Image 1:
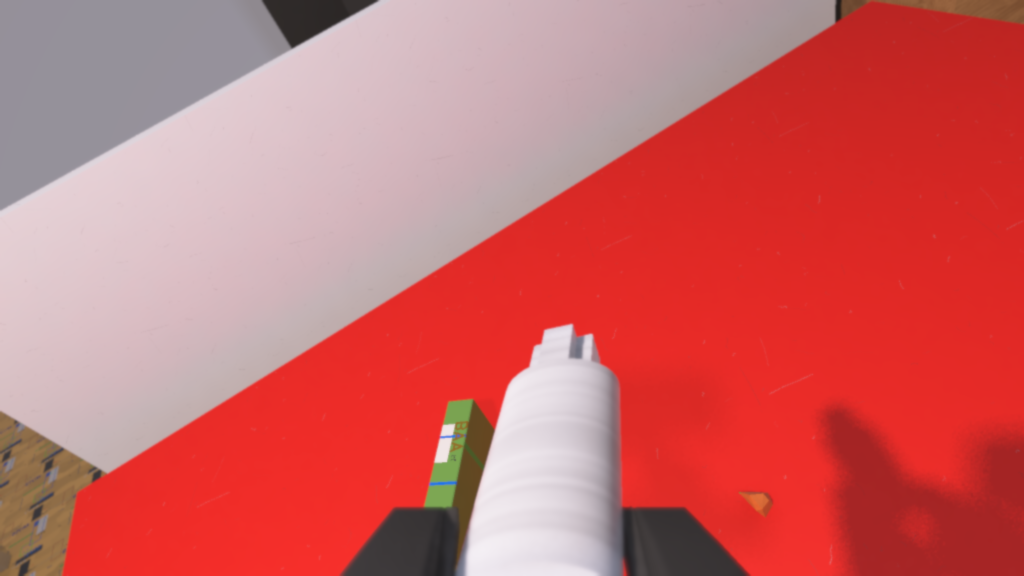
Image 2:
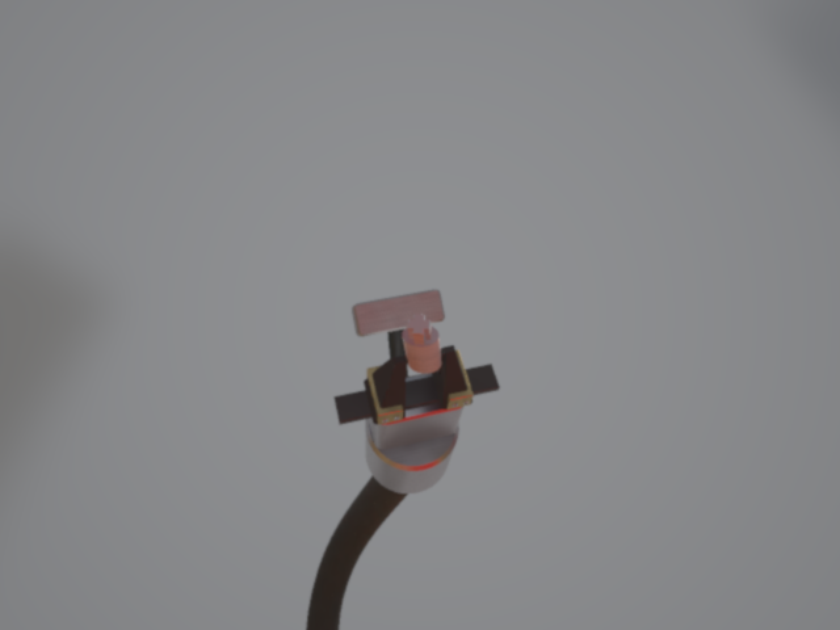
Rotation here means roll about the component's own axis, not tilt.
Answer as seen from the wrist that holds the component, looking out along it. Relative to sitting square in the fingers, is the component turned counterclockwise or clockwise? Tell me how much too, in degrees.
18° counterclockwise

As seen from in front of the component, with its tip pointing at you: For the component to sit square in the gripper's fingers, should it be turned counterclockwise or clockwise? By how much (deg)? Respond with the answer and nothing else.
18° counterclockwise
